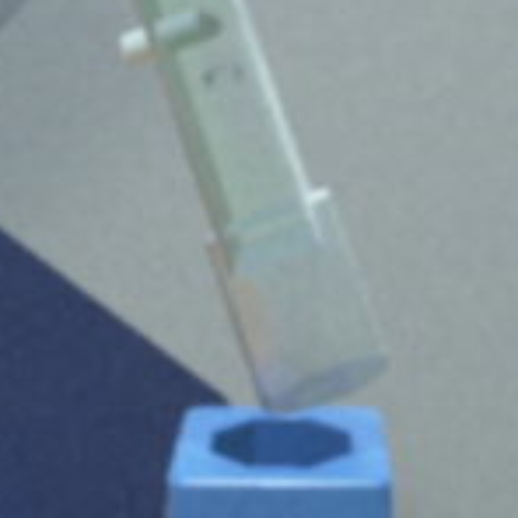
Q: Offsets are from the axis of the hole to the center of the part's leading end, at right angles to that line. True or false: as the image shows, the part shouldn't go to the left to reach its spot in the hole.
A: False
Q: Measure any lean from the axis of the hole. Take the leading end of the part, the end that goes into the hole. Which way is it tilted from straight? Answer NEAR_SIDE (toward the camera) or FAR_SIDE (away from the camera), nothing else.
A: NEAR_SIDE
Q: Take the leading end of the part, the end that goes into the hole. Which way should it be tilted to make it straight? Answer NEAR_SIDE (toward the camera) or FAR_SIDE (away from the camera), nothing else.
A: FAR_SIDE
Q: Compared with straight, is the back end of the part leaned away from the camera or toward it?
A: Away from the camera
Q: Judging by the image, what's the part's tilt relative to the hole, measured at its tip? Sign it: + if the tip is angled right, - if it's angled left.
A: 21°
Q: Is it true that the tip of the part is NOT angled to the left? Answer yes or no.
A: yes
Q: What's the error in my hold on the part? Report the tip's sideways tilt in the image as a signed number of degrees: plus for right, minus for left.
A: 21°
